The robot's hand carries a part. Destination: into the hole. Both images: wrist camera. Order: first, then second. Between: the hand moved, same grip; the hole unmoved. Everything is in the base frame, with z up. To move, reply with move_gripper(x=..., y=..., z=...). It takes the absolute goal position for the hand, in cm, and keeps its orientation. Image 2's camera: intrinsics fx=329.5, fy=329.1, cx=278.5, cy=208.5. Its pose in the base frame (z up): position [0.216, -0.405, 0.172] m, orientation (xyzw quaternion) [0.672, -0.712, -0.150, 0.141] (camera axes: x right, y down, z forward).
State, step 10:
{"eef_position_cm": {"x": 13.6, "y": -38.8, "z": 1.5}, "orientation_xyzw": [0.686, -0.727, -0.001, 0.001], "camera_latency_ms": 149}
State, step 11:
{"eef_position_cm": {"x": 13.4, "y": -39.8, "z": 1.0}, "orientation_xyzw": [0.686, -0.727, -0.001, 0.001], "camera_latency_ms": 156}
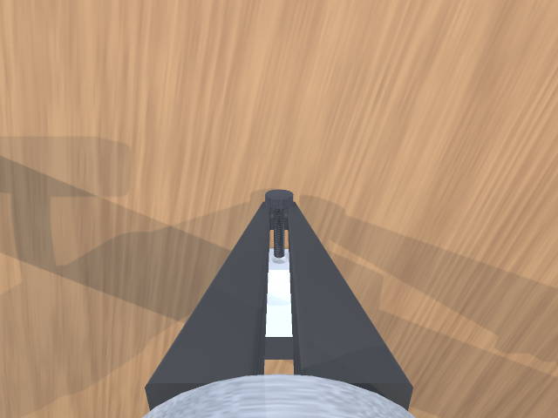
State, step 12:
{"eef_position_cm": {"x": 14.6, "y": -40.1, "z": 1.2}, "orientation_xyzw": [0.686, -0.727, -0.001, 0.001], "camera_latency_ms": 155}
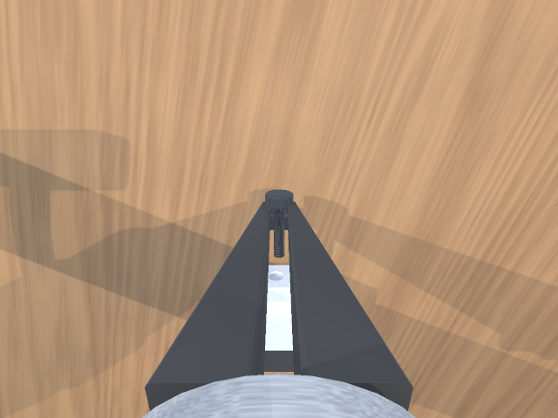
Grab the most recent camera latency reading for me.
155 ms

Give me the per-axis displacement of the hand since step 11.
{"x": 1.2, "y": -0.3, "z": 0.2}
